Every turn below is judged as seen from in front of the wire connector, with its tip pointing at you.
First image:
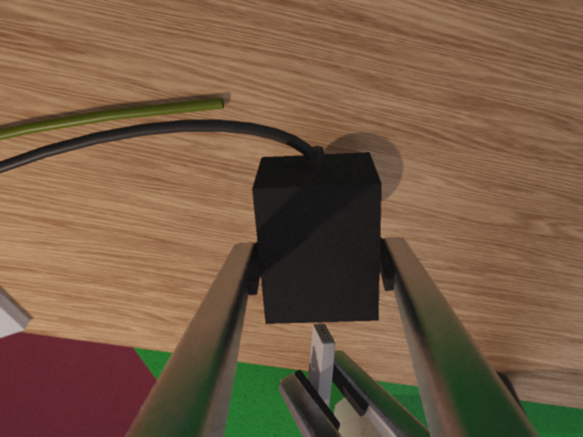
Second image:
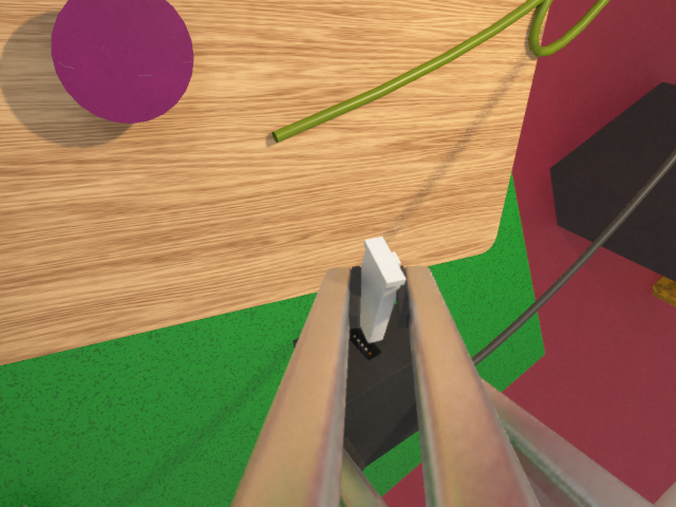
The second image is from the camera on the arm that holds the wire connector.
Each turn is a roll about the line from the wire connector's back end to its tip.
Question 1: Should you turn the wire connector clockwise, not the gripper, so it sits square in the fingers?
no
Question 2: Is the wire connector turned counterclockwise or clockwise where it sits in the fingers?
clockwise
